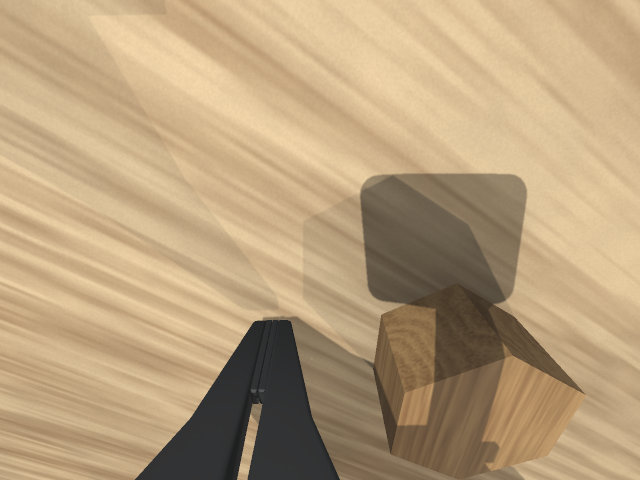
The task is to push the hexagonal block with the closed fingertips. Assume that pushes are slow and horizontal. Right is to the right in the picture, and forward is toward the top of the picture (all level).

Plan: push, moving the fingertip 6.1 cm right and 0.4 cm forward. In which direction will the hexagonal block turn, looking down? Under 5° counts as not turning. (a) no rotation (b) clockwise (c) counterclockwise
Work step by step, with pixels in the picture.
The push goes from (273, 325) to (438, 316).
In the picture, it goes mostly right.
The center of mass is at (457, 379). Projected to the push's height, it's at (444, 353).
The push's line passes above the center of mass.
Pushing right, above the center of mass, turns it clockwise.
Answer: b

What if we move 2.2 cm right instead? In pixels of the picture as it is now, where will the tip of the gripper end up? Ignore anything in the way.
(332, 325)
